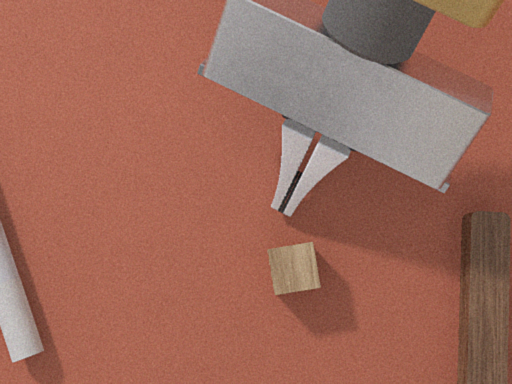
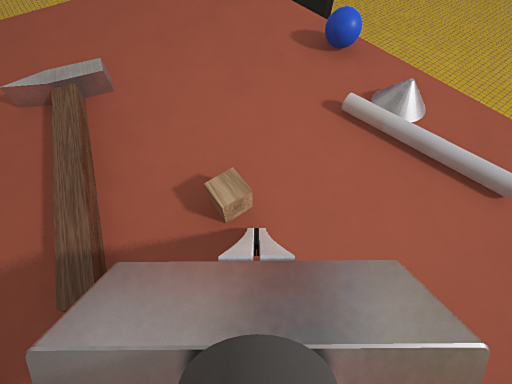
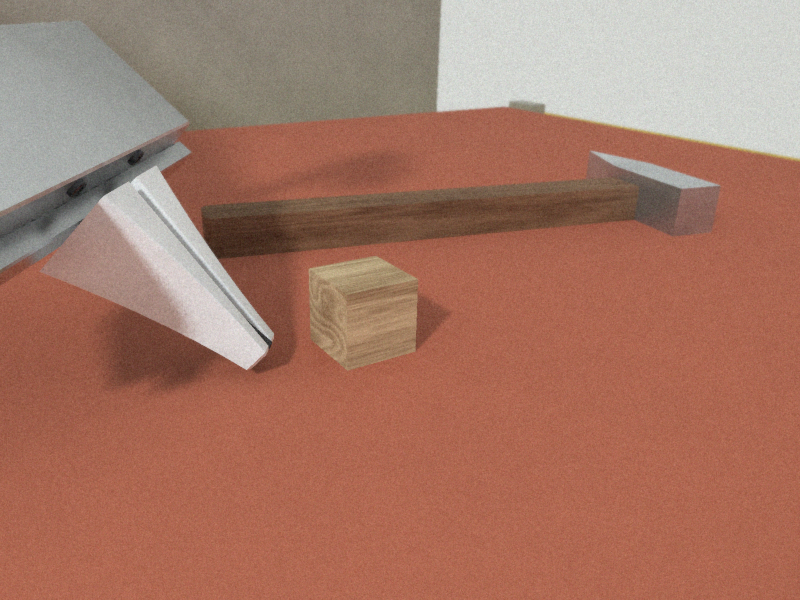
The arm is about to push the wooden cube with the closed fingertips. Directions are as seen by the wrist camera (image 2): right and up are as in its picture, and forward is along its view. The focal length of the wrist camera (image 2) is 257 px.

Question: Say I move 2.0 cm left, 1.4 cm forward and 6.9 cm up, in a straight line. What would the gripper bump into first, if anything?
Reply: The wooden cube
